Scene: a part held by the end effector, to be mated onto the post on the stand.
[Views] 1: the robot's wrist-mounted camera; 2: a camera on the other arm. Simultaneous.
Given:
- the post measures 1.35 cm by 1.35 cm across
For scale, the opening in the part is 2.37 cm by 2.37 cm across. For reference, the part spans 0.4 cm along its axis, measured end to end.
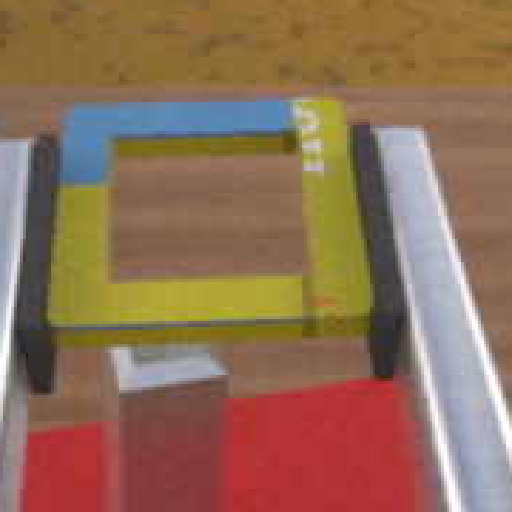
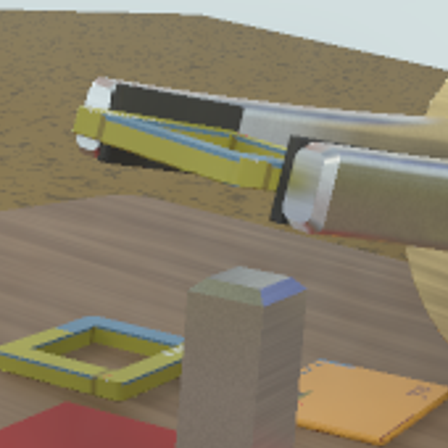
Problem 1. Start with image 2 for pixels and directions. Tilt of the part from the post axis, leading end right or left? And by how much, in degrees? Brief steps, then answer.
Leading end at (226, 168)
10 mm back along its center line: (242, 106)
If it were straight, that would be at (231, 105)
The difference has a component of 10.9 px right
At about 6.46 px/mm, that's 10.9 / 6.46 = 1.7 mm
Its rear end leans asin(1.7 / 10) = 10° that way, so its leading end points left
Answer: 10 degrees left

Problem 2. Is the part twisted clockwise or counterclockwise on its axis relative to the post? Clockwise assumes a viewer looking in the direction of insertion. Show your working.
Across its leading end, its midline runs from (149, 143) to (310, 196)
Matched to the post, that would run from (134, 141) to (324, 197)
So it's rolled about 12° clockwise
Answer: clockwise

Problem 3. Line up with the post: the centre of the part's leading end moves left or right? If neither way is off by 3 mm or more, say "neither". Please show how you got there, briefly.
Leading end at (226, 168), post at (249, 277)
Gap along the axis ≈ 16.4 mm
Pushed straight on, it lands at (218, 271)
Its miss has a component of 31.1 px left
Scale that way ≈ 6.45 px/mm
Offset = 31.1 / 6.45 = 4.8 mm
Answer: right

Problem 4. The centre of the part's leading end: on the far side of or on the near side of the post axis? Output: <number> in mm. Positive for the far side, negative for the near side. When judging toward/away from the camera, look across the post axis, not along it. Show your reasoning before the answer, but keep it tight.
Image 2: leading end at (226, 168), post at (249, 277)
Image 1: leading end at (208, 225), post at (163, 334)
Let g be the gap along the axis, d the offset away from image 2's camera, and s the offset to the right in image 2
s ≈ -4.8 mm
In image 2 it looks 16.4 mm out along the axis: 0.97 g + 0.25 d = 16.4
In image 1 it looks 13.1 mm out along the axis: 0.74 g - 0.49 d - 0.46 s = 13.1
Solving: g = 16.3 mm, d = 2.4 mm
Answer: +2.4

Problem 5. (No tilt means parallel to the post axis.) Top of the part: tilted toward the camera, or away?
Away

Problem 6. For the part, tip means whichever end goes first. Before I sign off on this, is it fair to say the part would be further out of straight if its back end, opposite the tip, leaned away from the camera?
Yes
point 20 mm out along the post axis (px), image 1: (165, 208)
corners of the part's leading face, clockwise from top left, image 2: (67, 131), (222, 153), (380, 204), (231, 186)
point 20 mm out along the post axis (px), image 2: (259, 150)
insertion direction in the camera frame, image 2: [-0.09, 0.99, 0.06]
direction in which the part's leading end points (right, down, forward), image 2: [-0.24, 0.97, -0.05]
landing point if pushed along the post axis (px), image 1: (204, 326)
